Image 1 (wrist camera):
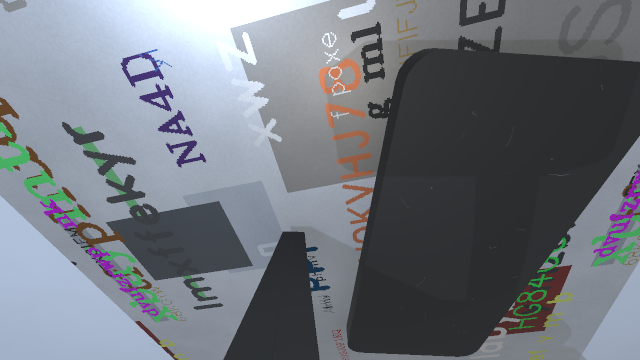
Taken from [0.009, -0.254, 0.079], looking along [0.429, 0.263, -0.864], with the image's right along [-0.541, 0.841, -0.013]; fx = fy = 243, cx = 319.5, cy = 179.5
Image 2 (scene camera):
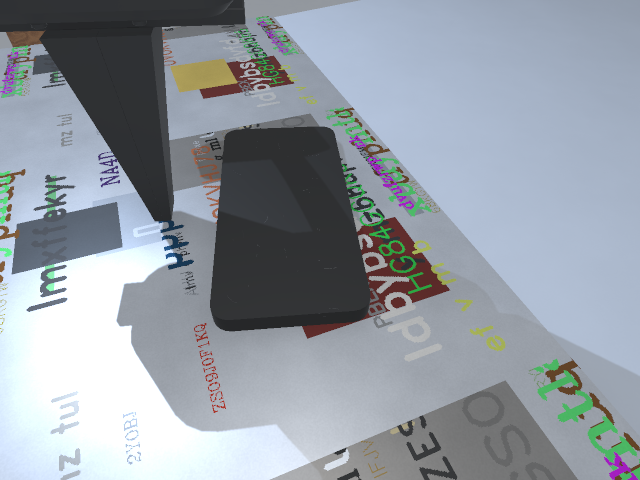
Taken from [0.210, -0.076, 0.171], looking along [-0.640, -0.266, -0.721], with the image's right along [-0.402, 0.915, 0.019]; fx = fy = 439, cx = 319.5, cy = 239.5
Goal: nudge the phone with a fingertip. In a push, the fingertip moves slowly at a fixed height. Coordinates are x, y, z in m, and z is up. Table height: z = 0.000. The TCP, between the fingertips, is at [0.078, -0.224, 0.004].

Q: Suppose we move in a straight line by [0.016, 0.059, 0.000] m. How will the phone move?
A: It slides, and turns counterclockwise by about 15° (seen from above).

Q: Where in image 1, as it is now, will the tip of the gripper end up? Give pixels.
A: [379, 309]

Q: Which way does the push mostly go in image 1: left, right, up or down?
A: right

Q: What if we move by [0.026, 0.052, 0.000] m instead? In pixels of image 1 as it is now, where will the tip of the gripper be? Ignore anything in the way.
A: [356, 314]

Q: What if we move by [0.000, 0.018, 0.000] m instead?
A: [329, 260]

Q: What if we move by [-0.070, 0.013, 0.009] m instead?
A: [458, 133]
